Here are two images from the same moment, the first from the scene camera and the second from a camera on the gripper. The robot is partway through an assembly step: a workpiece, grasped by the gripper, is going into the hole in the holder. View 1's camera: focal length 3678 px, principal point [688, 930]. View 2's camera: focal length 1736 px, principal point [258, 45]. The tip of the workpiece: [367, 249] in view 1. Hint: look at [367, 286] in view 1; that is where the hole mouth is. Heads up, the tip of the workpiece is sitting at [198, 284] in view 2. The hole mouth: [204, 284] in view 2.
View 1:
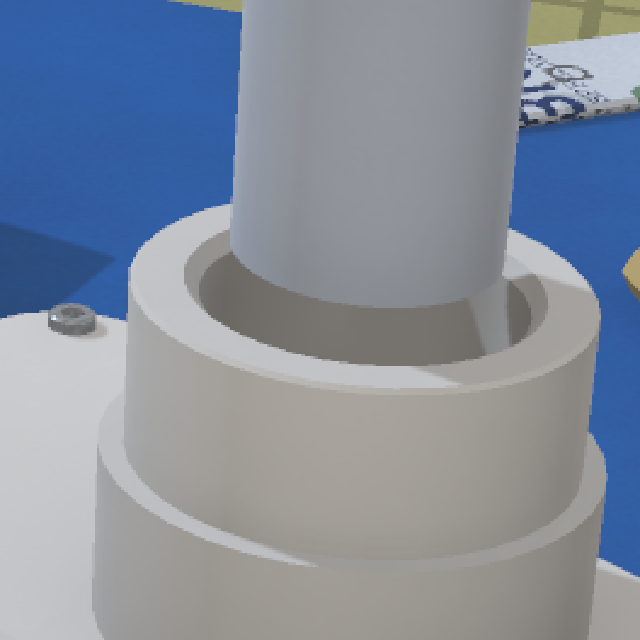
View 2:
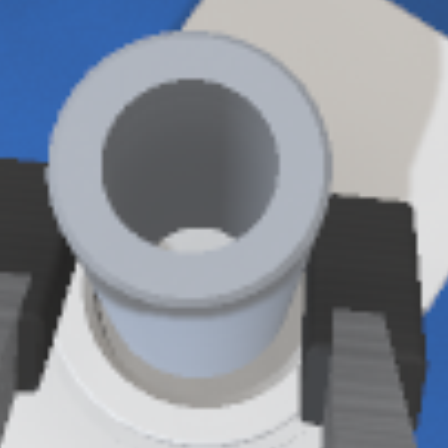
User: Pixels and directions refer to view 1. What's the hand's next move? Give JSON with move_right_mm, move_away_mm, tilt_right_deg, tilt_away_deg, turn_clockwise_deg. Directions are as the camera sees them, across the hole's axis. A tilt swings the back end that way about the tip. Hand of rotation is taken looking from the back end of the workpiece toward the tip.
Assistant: {"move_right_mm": 0.2, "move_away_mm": -0.7, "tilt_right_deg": 0, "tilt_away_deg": 0, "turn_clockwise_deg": 0}
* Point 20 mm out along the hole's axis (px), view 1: [385, 43]
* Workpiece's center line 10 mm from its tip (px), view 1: [377, 129]
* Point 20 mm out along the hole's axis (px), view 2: [203, 262]
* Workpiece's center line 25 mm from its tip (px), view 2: [196, 254]
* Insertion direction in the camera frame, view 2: [-0.02, 0.26, 0.97]
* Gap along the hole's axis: 2.8 mm
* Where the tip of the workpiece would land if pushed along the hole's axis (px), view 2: [198, 287]
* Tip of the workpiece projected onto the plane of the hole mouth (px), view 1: [365, 282]
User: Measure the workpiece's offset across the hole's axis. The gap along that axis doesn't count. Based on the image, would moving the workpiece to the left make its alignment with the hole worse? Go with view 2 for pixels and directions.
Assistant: Yes
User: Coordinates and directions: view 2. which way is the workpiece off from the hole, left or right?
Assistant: left
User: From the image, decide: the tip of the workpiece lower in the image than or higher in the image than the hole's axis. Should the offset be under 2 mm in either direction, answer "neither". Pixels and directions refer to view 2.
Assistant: neither
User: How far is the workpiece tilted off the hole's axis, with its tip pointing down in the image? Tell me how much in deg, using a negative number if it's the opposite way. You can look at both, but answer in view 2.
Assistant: 0
